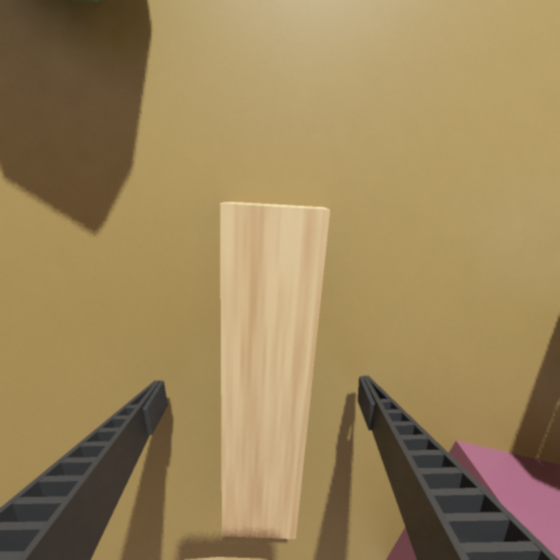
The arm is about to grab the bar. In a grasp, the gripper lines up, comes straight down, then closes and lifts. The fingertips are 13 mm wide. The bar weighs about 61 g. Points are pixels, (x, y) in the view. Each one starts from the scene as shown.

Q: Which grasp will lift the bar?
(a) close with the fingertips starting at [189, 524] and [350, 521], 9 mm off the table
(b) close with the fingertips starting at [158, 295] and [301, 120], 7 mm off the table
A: (a)

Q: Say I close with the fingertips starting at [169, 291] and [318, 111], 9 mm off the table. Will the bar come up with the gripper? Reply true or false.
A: false

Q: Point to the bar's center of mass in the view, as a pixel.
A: [266, 392]

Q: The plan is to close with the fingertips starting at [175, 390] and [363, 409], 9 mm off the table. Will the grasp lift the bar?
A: Yes.

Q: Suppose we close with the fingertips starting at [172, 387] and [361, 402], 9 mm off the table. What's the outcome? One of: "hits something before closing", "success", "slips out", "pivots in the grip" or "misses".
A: success

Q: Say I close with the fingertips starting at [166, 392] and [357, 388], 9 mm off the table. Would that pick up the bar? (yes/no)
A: yes

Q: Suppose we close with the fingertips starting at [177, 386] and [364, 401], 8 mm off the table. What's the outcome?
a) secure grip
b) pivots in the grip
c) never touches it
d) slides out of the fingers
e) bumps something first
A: a

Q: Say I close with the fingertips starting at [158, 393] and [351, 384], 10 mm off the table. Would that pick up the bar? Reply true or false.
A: true
